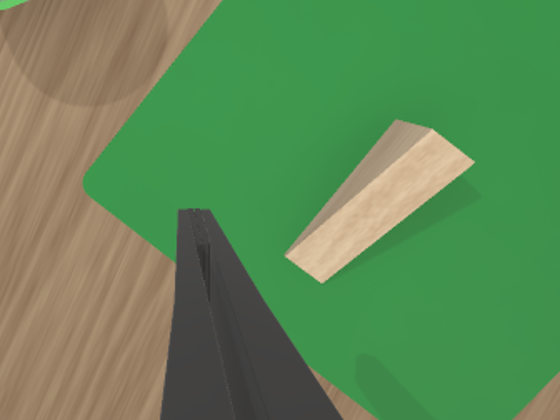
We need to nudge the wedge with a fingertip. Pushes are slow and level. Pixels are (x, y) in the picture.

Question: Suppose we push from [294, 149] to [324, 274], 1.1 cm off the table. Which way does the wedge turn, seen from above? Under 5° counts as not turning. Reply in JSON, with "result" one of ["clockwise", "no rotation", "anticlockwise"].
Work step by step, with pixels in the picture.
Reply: In the picture, it goes mostly down.
The center of mass is at [383, 188].
The push's line passes left of the center of mass.
Pushing down, left of the center of mass, turns it counterclockwise.
Answer: {"result": "anticlockwise"}
